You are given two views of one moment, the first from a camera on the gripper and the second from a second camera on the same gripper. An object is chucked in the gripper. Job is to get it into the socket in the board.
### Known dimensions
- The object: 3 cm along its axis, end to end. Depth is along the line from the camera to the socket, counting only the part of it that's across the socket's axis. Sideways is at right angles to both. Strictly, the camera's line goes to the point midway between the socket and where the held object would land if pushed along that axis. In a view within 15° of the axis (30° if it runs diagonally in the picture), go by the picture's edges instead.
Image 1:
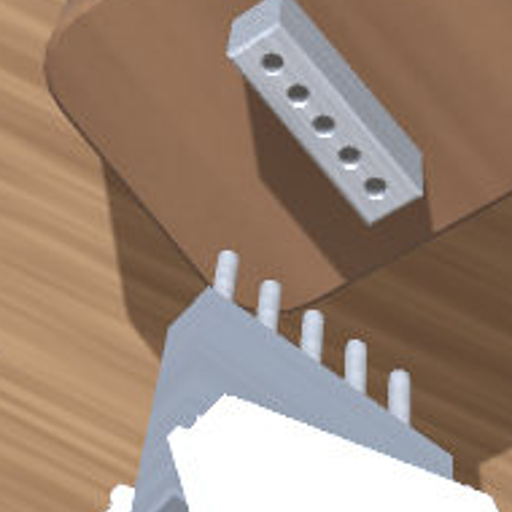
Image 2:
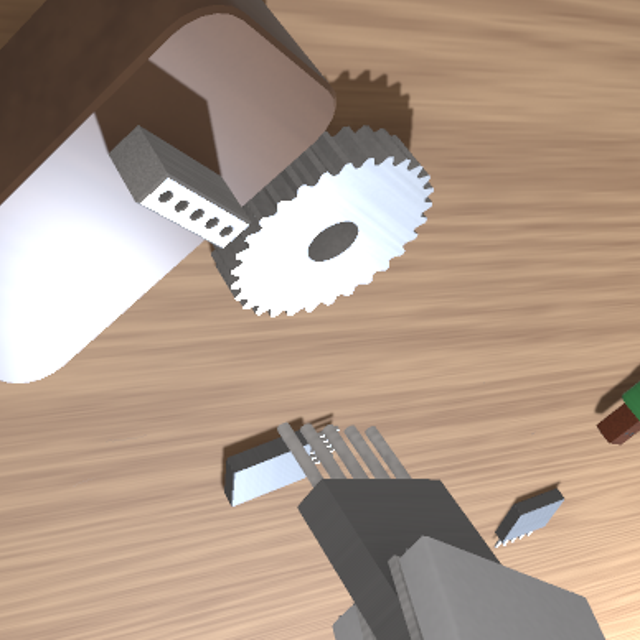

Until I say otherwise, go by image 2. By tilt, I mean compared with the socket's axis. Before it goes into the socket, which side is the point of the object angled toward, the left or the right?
It's angled toward the left.

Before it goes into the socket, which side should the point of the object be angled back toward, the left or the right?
It should be angled back toward the right.

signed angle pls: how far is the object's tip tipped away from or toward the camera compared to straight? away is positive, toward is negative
+3°

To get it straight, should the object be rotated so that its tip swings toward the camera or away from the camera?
Toward the camera

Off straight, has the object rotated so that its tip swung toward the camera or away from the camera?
Away from the camera

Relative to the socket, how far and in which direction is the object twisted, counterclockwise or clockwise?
It's twisted 16° counterclockwise.

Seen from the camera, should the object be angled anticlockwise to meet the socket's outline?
No
